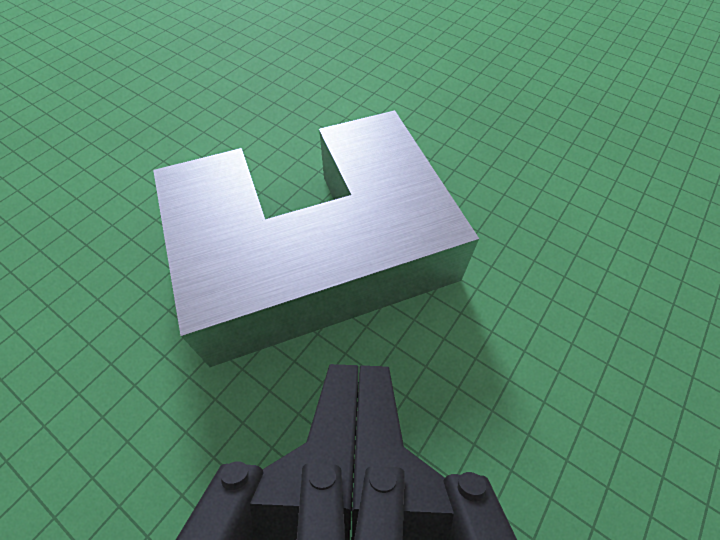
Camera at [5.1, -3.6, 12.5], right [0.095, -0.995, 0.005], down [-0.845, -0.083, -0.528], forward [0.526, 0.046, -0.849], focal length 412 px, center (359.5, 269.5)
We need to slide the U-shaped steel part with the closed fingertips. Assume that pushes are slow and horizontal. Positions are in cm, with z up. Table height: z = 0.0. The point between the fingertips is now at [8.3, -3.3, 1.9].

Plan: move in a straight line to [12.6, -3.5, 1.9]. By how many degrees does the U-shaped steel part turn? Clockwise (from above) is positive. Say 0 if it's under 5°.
-16

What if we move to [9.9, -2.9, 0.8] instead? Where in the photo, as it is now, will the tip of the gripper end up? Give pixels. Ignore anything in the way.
[349, 339]

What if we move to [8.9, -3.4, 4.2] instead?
[365, 321]
